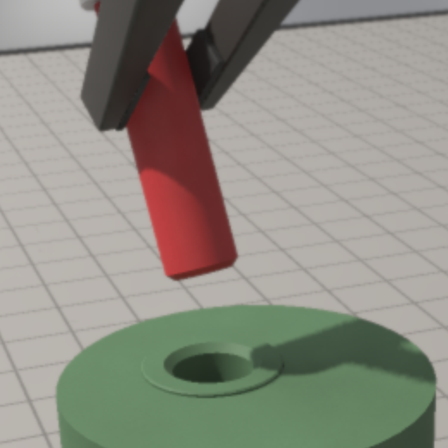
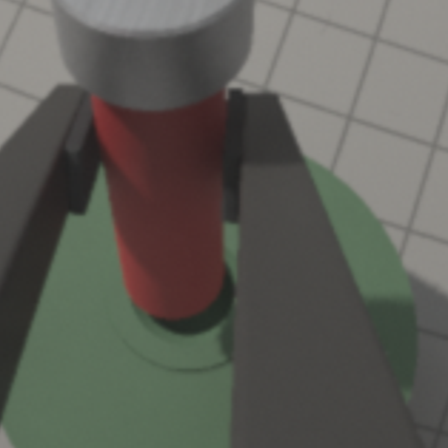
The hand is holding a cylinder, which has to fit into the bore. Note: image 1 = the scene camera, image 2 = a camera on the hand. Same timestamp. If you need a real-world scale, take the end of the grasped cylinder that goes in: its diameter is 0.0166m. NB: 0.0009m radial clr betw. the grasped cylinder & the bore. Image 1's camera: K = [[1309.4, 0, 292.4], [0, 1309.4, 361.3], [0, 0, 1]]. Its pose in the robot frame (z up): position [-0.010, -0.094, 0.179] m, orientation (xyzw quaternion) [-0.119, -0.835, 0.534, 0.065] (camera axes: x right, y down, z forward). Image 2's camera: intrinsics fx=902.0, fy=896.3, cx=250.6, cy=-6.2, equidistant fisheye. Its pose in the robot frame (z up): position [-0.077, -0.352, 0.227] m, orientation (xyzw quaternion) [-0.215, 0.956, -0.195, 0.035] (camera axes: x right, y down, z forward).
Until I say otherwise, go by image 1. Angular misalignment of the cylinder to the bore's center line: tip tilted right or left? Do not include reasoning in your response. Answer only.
right
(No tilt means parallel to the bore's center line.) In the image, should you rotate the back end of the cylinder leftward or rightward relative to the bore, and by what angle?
Rightward, 12°
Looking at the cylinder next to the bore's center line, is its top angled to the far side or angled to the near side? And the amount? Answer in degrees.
far side, 19 degrees
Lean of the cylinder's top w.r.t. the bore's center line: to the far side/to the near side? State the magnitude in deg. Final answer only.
far side, 19 degrees
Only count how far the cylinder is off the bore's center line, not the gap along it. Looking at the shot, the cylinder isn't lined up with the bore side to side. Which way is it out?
Left
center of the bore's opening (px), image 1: [212, 361]
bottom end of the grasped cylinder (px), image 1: [203, 273]
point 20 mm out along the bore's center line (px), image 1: [208, 279]
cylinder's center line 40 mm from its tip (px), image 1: [156, 93]
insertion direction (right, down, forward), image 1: [0.02, 0.91, 0.42]
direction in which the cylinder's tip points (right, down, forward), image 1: [0.25, 0.96, 0.12]
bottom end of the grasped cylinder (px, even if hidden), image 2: [173, 278]
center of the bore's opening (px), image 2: [187, 288]
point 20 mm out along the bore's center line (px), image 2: [181, 280]
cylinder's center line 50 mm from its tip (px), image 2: [159, 95]
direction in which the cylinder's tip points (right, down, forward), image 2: [-0.03, 0.70, 0.71]
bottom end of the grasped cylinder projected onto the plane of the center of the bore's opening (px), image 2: [181, 287]
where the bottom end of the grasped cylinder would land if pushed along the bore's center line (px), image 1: [208, 363]
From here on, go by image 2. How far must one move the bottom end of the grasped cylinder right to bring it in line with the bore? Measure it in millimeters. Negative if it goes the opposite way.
1.1
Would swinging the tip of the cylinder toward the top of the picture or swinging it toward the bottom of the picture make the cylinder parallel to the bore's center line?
up
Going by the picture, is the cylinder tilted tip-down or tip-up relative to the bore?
tip-down
